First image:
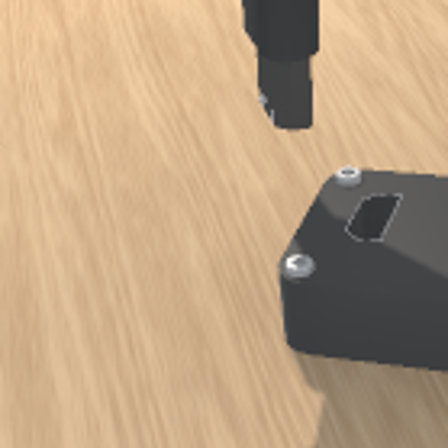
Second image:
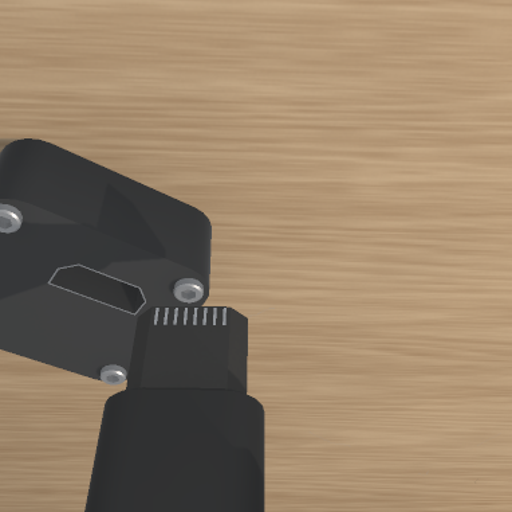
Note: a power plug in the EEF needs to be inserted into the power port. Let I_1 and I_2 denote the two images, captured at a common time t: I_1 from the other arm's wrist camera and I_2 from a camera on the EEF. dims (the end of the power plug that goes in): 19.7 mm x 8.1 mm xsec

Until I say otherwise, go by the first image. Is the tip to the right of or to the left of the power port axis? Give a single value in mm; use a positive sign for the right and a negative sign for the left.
-19

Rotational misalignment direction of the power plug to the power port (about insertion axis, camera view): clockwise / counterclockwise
counterclockwise

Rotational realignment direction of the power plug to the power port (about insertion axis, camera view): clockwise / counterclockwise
clockwise

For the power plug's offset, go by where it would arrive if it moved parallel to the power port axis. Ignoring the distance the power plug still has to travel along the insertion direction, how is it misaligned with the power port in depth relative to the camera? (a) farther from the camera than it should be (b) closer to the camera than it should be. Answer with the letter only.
a

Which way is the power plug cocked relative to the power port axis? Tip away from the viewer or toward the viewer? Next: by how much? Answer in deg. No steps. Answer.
Away, 1°

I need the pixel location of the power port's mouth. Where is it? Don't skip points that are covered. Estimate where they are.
(372, 216)

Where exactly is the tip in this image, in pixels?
(283, 111)

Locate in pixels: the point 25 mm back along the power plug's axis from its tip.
(279, 3)

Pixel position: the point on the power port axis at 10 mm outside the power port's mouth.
(371, 177)

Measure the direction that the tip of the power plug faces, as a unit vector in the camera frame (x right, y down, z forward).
[0.04, 0.72, 0.70]

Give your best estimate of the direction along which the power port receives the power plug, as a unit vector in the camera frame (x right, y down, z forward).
[0.08, 0.73, 0.68]

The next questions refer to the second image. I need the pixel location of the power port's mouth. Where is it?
(101, 288)

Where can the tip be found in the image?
(193, 319)

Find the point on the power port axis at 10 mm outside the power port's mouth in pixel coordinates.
(93, 326)

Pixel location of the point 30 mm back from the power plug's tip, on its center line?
(177, 490)

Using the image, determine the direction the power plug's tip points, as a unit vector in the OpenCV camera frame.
[0.02, -0.69, 0.72]

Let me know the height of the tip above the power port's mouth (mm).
19 mm

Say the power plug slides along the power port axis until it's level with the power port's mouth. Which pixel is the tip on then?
(197, 242)

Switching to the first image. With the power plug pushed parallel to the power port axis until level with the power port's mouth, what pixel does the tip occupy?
(290, 185)

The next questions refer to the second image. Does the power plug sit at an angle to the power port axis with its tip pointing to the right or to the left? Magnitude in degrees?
Right, 1°

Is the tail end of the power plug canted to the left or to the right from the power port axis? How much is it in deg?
Left, 1°
